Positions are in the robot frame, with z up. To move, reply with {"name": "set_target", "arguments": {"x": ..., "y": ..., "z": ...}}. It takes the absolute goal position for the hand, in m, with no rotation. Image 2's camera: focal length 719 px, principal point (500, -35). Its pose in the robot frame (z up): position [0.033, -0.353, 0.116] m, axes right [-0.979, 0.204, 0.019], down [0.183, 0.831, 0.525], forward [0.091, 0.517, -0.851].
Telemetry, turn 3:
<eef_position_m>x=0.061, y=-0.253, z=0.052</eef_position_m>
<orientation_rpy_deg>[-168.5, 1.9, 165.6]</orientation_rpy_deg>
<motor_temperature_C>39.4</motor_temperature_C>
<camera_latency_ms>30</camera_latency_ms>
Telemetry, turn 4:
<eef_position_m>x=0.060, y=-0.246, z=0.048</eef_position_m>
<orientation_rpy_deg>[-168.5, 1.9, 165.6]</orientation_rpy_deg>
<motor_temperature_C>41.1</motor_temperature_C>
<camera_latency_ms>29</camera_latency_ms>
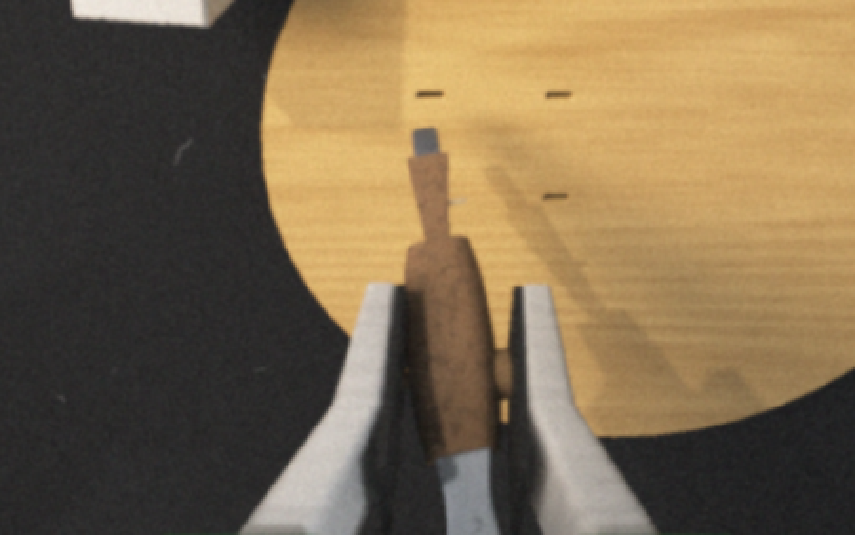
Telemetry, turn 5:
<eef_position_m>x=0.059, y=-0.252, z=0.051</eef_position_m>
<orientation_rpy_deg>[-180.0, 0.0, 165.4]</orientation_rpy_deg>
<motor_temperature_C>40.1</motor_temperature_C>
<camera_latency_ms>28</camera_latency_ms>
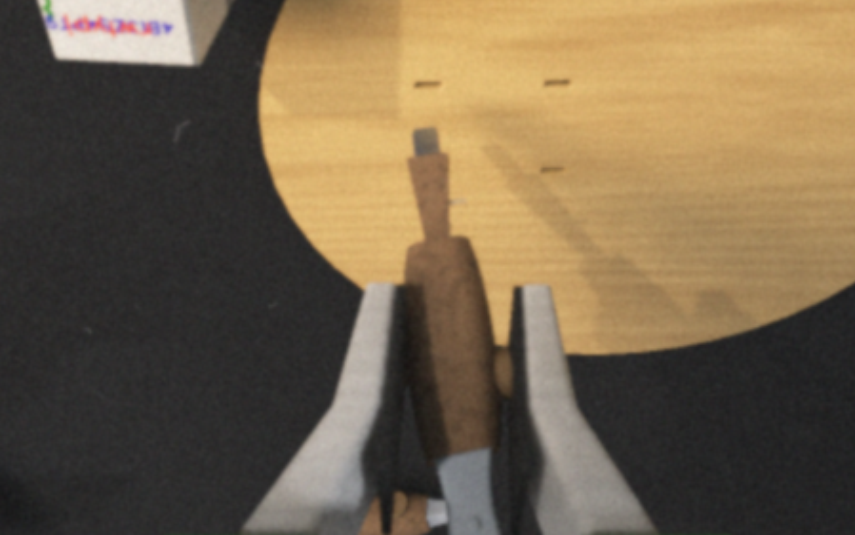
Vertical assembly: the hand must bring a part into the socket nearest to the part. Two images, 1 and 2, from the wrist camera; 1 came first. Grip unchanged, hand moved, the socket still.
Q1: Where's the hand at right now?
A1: x=0.059, y=-0.252, z=0.051
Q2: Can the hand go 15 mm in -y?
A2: {"name": "set_target", "arguments": {"x": 0.059, "y": -0.267, "z": 0.051}}
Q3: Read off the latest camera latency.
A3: 28 ms
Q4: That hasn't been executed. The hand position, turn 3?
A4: x=0.061, y=-0.253, z=0.052
